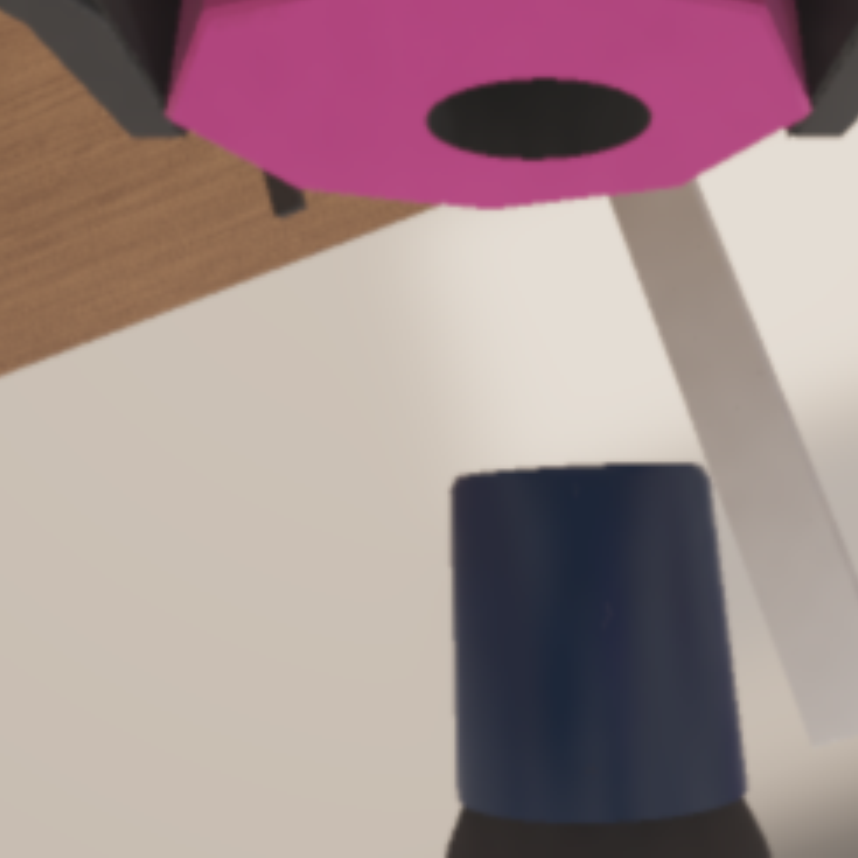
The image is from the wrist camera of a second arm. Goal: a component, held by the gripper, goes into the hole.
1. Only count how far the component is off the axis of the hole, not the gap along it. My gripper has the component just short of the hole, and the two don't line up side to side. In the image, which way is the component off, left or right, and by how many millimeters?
Right, 2.8 mm

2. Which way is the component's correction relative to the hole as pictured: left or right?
Left

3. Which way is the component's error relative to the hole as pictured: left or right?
Right

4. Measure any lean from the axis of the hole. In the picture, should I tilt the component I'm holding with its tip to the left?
No

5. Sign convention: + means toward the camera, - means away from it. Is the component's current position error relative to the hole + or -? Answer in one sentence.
The error is +.

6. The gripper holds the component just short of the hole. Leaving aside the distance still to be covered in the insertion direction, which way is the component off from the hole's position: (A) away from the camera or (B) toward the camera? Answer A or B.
B

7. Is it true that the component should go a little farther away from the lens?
Yes
